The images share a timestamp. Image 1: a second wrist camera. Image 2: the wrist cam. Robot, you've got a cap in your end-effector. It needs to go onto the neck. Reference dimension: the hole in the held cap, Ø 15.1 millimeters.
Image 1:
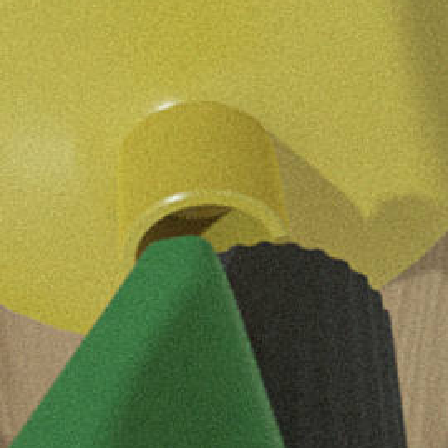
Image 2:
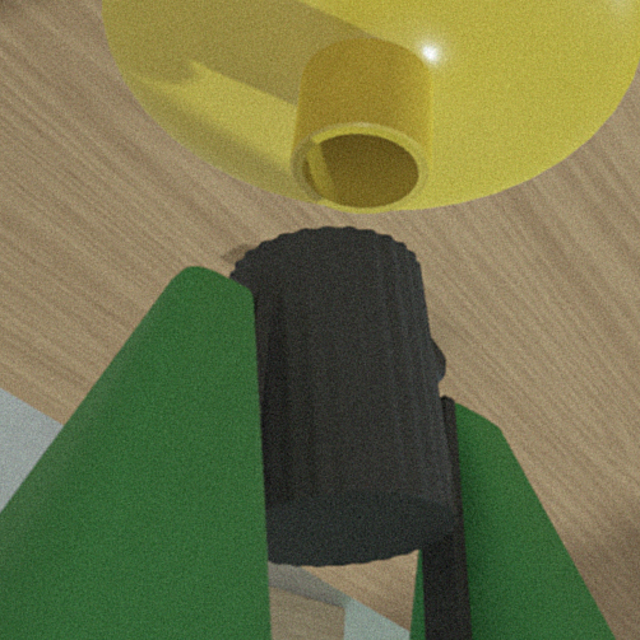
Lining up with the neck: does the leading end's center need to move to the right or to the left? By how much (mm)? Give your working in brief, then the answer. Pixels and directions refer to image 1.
Leading end at (270, 339), neck at (206, 257)
Gap along the axis ≈ 11.0 mm
Pushed straight on, it lands at (256, 242)
Its miss has a component of 52.0 px to the right
Scale that way ≈ 11.92 px/mm
Offset = 52.0 / 11.92 = 4.4 mm
Final answer: Left, 4.4 mm
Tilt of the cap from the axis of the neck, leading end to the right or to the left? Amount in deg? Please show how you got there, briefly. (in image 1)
Leading end at (270, 339)
10 mm back along its center line: (270, 432)
If it were straight, that would be at (284, 443)
The difference has a component of 12.9 px to the left
At about 14.12 px/mm, that's 12.9 / 14.12 = 0.9 mm
Its tail end leans asin(0.9 / 10) = 5° that way, so its leading end points to the right
Final answer: Right, 5 deg
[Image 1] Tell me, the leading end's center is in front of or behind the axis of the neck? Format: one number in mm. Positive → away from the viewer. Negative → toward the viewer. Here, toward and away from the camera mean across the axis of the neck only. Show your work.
Image 1: leading end at (270, 339), neck at (206, 257)
Image 2: leading end at (325, 280), neck at (360, 172)
Let g be the gap along the axis, d the offset away from image 1's camera, and s the offset to the right in image 1
s ≈ 4.4 mm
In image 1 it looks 6.7 mm out along the axis: 0.69 g + 0.72 d - 0.02 s = 6.7
In image 2 it looks 10.8 mm out along the axis: 0.77 g - 0.48 d + 0.41 s = 10.8
Solving: g = 11.0 mm, d = -1.1 mm
Final answer: -1.1
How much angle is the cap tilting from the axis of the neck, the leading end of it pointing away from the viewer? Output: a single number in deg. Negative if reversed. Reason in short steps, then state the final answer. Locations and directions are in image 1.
If it were straight, the cap would be seen about 47° from end-on
It's seen about 41° from end-on
Its tail end leans 47 - 41 = 6° toward the viewer, so its leading end points away from the viewer
Final answer: 6
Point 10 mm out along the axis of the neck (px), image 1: (214, 346)
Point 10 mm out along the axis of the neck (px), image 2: (354, 252)
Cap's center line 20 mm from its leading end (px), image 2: (340, 481)
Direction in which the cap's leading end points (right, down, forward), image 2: [-0.08, -0.78, 0.62]
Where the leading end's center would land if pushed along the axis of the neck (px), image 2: (333, 192)
